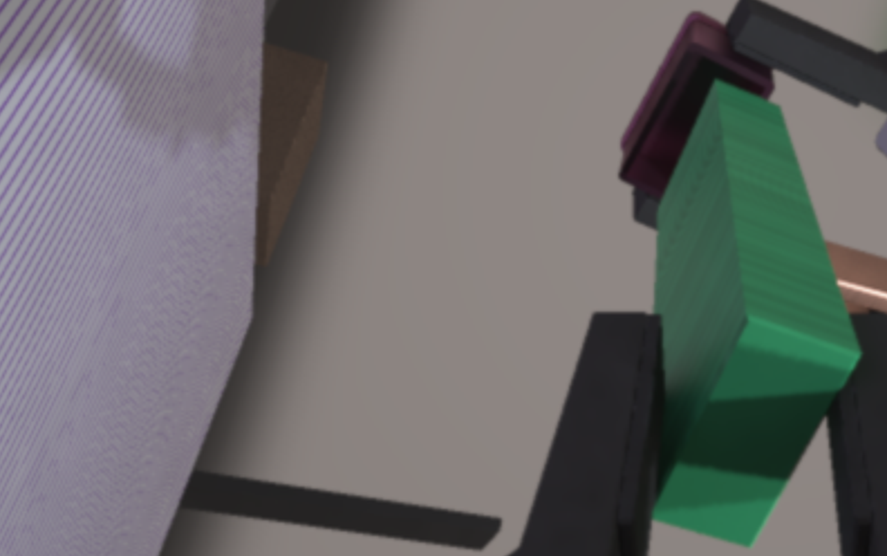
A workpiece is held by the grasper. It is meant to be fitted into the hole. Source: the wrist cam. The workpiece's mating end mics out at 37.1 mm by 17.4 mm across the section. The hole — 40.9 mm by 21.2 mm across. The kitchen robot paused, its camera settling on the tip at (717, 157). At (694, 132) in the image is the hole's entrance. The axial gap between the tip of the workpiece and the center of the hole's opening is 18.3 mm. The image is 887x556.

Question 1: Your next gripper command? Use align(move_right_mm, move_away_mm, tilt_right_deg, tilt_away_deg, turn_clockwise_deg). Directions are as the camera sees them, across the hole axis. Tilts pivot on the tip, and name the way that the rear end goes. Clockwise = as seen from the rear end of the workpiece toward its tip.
align(-6.3, 1.8, -3, 4, 5)
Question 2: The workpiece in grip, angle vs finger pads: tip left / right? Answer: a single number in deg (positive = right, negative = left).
-4
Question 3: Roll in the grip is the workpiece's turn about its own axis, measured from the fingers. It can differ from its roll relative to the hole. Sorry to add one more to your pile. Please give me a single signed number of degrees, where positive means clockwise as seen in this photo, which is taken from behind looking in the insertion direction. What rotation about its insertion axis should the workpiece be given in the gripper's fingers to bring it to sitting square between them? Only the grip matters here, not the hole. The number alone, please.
-24
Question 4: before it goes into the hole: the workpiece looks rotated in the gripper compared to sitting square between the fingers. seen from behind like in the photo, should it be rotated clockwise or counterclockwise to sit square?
counterclockwise
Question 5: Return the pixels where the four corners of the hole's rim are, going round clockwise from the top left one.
(695, 50), (766, 87), (694, 207), (626, 175)
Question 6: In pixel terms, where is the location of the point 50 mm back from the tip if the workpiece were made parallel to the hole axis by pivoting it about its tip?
(715, 262)
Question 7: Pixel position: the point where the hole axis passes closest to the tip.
(692, 162)
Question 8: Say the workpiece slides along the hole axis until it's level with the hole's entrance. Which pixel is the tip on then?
(718, 127)
